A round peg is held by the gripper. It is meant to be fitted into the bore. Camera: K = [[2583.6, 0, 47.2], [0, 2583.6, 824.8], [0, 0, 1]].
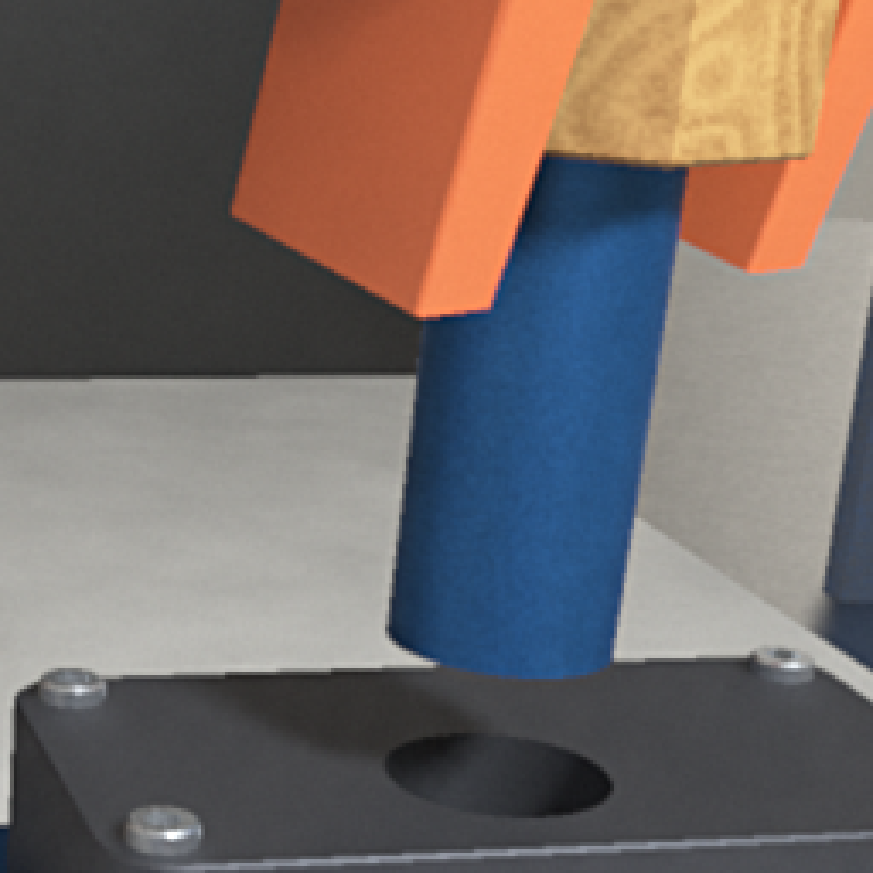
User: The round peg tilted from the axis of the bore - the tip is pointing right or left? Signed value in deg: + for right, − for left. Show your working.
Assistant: Tip at (499, 642)
30 mm back along its center line: (548, 286)
If it were straight, that would be at (539, 287)
The difference has a component of 8.1 px right
At about 12.64 px/mm, that's 8.1 / 12.64 = 0.6 mm
Its rear end leans asin(0.6 / 30) = 1° that way, so its tip points left
So: -1
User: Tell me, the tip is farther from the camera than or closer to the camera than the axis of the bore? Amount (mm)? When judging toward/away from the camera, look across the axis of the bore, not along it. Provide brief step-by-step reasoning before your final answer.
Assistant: Tip at (499, 642), bore at (497, 774)
Gap along the axis ≈ 12.2 mm
Pushed straight in, it lands at (483, 775)
Its miss has a component of 3.5 px closer to the camera
Scale that way ≈ 4.14 px/mm
Offset = 3.5 / 4.14 = 0.8 mm
So: 0.8 mm closer
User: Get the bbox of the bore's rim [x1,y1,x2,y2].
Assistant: [384, 733, 613, 818]
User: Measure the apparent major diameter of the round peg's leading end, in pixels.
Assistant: 229
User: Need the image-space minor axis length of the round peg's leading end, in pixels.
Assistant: 64
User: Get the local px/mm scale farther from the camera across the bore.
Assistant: 4.1
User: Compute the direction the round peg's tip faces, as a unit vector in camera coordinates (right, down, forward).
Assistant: [-0.07, 0.93, 0.37]
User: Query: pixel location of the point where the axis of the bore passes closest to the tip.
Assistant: (513, 640)
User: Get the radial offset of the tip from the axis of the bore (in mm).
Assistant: 1.5
